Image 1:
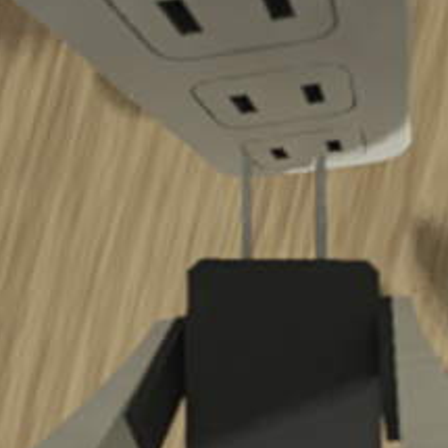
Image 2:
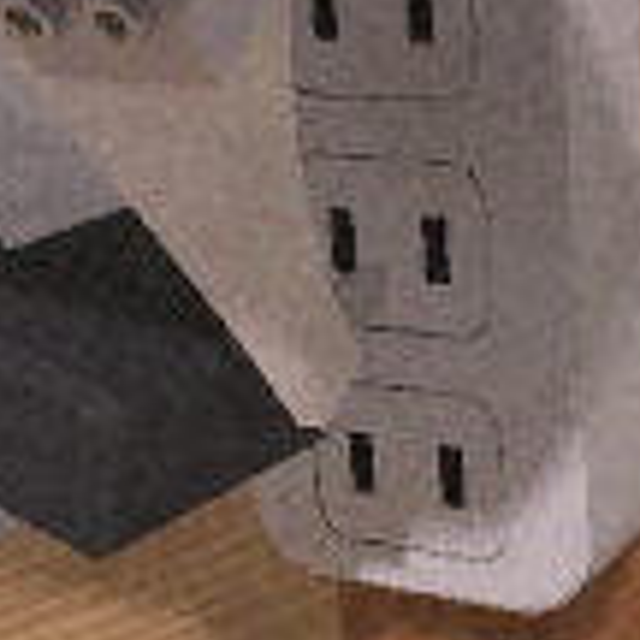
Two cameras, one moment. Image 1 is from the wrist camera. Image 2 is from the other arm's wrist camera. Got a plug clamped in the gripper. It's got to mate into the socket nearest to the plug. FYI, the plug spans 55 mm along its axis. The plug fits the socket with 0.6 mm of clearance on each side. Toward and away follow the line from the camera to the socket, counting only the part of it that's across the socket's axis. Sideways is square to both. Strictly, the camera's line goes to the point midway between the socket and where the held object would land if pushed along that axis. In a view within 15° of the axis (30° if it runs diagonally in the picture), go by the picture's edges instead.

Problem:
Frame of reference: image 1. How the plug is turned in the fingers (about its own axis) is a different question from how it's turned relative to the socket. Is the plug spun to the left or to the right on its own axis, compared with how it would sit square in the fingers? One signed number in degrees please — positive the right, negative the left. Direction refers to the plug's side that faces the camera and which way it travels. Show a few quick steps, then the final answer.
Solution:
Across its tip, its midline runs from (243, 158) to (324, 161)
Square in the fingers, that would run from (244, 161) to (324, 158)
So it's rolled about 14° to the right
Answer: 14
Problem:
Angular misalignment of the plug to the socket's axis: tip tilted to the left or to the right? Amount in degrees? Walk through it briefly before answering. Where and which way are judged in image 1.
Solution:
Tip at (284, 159)
30 mm back along its center line: (284, 331)
If it were straight, that would be at (301, 330)
The difference has a component of 17.1 px to the left
At about 5.86 px/mm, that's 17.1 / 5.86 = 2.9 mm
Its back end leans asin(2.9 / 30) = 6° that way, so its tip points to the right
Answer: 6° right
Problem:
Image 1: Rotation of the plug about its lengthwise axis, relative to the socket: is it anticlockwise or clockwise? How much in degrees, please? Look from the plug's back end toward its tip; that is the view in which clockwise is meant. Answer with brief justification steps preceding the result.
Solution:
Across its tip, its midline runs from (243, 158) to (324, 161)
Matched to the socket, that would run from (244, 161) to (324, 158)
So it's rolled about 14° clockwise
Answer: 14° clockwise
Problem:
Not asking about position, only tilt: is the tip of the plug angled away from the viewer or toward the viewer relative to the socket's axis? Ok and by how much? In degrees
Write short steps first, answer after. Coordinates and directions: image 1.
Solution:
If it were straight, the plug would be seen about 72° from end-on
It's seen about 73° from end-on
Its back end leans 73 - 72 = 1° away from the viewer, so its tip points toward the viewer
Answer: 1° toward
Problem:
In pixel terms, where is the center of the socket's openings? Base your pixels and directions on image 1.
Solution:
(278, 99)
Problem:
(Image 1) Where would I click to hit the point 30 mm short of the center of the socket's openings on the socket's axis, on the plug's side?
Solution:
(295, 265)
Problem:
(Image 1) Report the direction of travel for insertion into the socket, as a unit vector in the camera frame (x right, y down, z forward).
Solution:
[-0.11, -0.99, 0.08]
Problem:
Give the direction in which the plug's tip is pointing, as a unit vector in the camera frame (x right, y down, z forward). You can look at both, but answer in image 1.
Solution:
[-0.01, -1.00, 0.08]
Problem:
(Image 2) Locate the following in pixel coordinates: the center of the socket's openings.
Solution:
(388, 245)
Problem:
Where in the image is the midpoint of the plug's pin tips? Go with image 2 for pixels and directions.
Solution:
(338, 269)
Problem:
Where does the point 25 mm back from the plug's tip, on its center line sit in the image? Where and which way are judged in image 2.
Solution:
(193, 334)
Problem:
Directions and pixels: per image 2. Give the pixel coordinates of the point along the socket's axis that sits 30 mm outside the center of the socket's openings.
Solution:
(245, 323)
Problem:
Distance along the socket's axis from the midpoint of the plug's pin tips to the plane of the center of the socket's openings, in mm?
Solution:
11.2 mm
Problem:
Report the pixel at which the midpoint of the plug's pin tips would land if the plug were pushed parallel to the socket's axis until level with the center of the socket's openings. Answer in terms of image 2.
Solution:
(388, 242)
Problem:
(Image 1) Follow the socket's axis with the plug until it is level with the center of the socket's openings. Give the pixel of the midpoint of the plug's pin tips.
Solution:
(278, 98)
